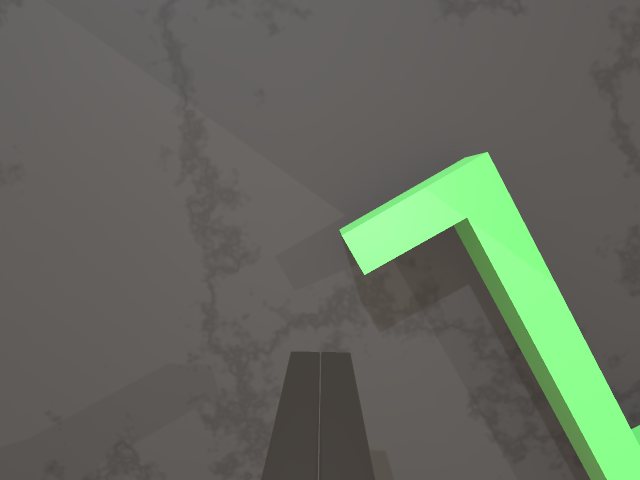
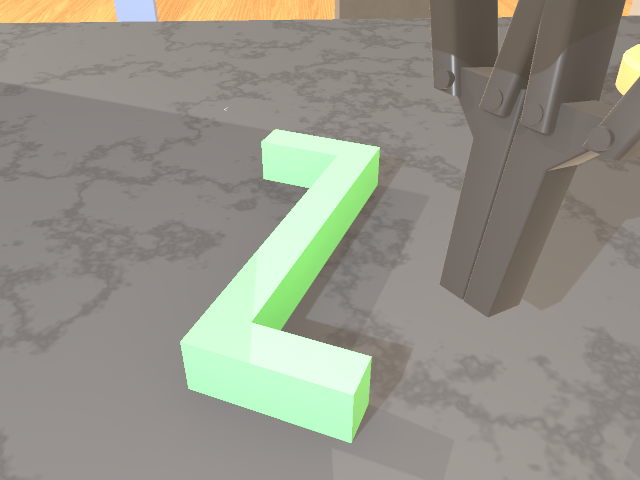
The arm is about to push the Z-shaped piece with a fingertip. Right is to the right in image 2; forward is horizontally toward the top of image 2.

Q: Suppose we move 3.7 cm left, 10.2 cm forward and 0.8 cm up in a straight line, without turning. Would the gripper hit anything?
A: No
